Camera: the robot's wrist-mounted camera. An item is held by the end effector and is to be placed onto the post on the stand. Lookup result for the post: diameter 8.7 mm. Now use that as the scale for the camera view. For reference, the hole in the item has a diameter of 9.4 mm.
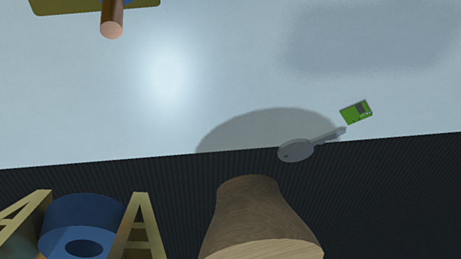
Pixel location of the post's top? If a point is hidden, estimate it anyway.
(111, 30)
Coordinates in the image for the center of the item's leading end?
(89, 216)
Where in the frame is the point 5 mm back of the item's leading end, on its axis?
(86, 233)
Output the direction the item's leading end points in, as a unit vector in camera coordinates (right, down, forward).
[-0.05, -0.72, 0.69]
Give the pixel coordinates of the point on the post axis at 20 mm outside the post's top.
(108, 67)
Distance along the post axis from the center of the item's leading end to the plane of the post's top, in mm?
78.9 mm
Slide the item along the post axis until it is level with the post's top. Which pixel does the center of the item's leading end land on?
(104, 25)
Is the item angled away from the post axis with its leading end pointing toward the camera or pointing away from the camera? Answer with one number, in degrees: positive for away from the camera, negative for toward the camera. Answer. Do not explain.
5
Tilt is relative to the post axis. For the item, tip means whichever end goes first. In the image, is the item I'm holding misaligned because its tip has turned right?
Yes
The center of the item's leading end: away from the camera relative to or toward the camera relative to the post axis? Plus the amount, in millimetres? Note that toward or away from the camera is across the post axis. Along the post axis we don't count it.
toward, 2.2 mm
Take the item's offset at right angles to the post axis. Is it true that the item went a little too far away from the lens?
No
